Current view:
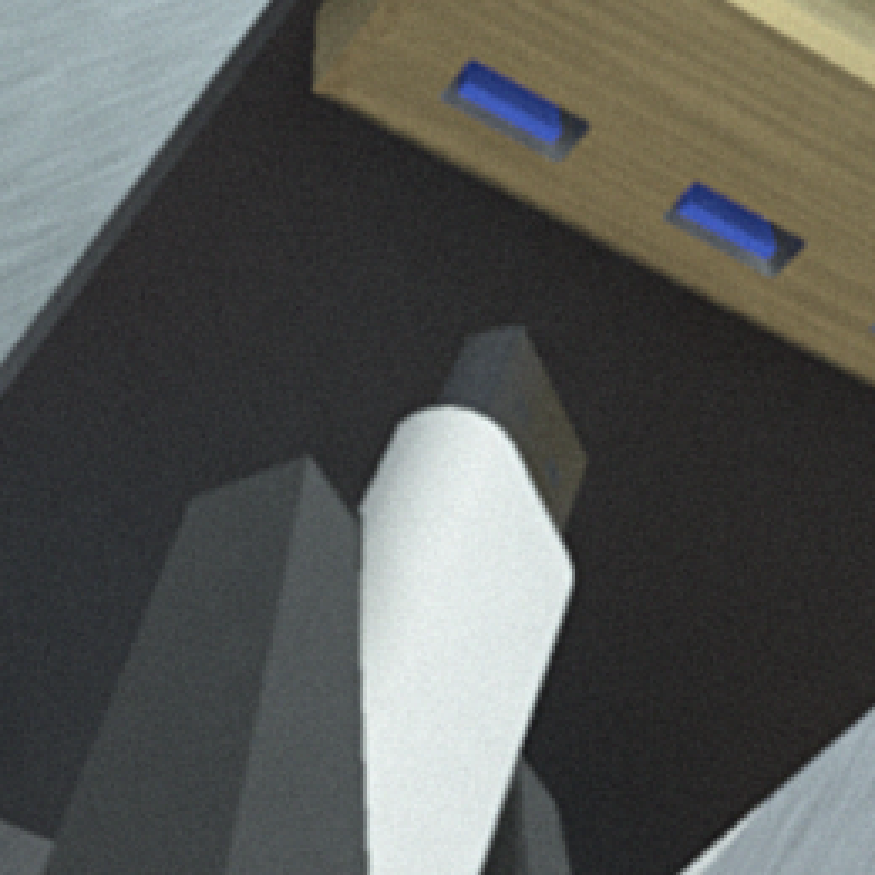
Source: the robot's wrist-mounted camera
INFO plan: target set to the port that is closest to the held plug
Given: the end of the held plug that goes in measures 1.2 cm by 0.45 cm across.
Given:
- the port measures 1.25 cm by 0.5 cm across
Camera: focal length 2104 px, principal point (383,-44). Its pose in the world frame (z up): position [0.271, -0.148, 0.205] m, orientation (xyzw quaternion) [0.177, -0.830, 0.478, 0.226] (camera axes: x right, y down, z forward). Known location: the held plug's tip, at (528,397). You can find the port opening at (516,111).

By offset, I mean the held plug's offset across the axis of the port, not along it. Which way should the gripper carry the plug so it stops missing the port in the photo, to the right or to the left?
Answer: It should carry it to the right.

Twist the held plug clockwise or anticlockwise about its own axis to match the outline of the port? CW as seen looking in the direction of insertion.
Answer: anticlockwise

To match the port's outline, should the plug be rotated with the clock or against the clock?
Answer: against

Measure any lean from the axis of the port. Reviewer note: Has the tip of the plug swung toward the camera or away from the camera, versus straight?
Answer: The tip has swung 7° away from the camera.

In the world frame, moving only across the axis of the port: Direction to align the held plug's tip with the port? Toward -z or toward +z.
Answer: +z

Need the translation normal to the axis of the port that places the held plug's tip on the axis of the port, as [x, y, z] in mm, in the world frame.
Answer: [0.4, 0.0, 1.9]

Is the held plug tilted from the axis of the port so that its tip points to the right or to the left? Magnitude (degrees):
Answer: right, 16°

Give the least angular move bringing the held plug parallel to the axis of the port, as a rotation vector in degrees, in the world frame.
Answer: [5, 0, 17]

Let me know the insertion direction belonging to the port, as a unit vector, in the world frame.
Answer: [0.09, -1.00, 0.00]

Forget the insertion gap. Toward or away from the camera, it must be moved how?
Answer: Toward the camera

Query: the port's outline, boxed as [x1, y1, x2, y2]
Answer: [437, 57, 594, 164]

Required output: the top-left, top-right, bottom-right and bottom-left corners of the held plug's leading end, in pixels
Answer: (466,334), (522,322), (589,459), (533,470)

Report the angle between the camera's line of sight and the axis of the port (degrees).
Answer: 36°

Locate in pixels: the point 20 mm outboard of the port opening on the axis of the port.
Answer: (529,267)

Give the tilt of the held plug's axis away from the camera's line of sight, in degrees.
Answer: 40°

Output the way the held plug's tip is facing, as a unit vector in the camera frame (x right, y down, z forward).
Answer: [0.30, -0.42, 0.86]

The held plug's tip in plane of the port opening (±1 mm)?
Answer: no

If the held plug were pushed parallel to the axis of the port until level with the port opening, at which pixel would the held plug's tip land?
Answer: (507,128)

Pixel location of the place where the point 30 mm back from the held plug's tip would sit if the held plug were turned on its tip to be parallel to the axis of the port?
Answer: (556,756)

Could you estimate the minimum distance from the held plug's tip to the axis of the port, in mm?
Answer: 1.9 mm
